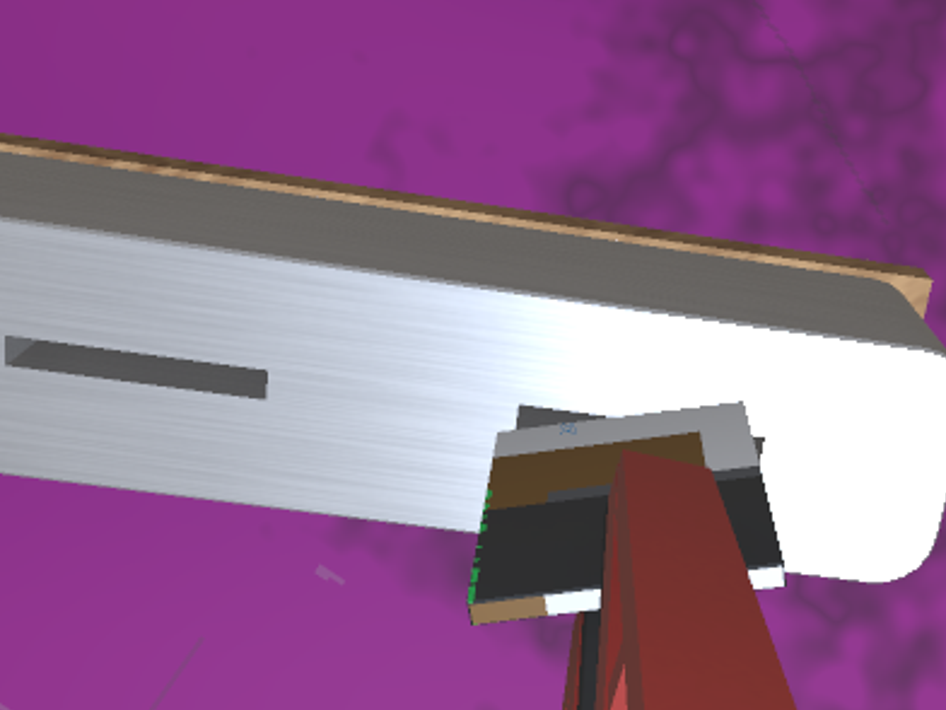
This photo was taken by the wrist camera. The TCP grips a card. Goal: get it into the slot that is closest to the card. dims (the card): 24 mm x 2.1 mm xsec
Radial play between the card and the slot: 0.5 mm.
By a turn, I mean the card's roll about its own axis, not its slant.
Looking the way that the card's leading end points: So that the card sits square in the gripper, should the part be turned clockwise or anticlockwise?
Clockwise
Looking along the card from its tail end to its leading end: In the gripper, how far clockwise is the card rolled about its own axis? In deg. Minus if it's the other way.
-21.2
